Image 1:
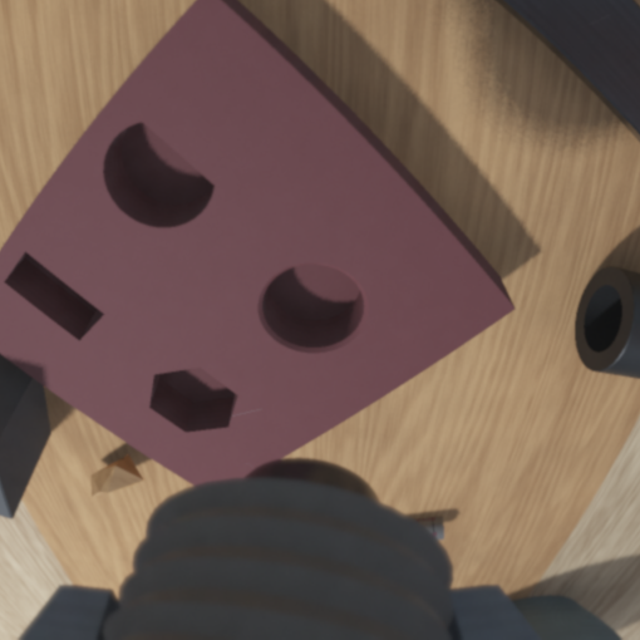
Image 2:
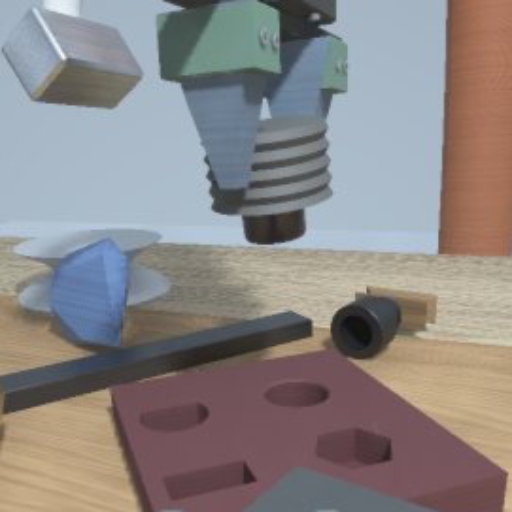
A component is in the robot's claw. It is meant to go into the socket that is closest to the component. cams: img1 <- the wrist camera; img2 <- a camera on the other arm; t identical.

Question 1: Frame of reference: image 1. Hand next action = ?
Swing the component's rear end 7 degrees right and 2 degrees away from the camera, pivoting on its tip. Shift the component 7 mm away from the camera. Then push it straight in.
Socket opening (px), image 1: (313, 310)
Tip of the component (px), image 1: (309, 503)
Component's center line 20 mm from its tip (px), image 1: (286, 617)
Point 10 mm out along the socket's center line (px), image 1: (312, 335)
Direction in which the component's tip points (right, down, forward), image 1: [0.18, -0.53, 0.83]
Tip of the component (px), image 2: (275, 235)
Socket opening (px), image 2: (296, 392)
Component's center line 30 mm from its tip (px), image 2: (266, 150)
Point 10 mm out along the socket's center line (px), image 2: (295, 369)
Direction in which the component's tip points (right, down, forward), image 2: [0.13, 0.88, 0.46]
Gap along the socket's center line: 62 mm
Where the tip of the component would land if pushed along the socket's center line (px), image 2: (280, 389)
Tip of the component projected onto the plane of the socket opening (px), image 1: (316, 285)
